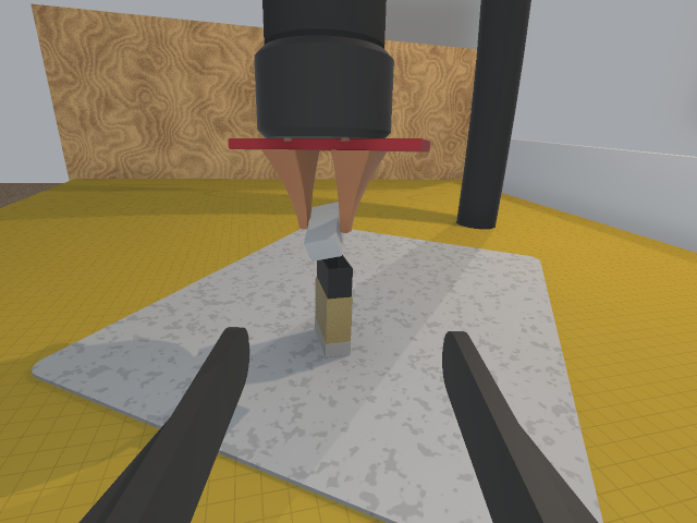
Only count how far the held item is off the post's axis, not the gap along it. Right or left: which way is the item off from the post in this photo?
It's off to the left.

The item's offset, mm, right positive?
-2.8 mm

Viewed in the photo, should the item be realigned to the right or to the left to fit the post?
Right

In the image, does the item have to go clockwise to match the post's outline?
No.

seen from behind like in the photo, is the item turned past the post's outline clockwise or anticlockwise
clockwise

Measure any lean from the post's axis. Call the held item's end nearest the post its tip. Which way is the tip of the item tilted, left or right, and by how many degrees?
Right, 19 degrees

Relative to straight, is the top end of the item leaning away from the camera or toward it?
It leans 19 degrees toward the camera.

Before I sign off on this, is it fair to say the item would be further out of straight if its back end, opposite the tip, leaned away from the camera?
No

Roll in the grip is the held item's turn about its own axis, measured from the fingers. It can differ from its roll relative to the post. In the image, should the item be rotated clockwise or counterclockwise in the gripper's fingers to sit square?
clockwise

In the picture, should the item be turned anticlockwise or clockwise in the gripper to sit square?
clockwise

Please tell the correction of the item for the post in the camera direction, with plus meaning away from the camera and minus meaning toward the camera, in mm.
-6.5 mm

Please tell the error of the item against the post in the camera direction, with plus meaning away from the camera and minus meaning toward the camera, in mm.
+6.5 mm
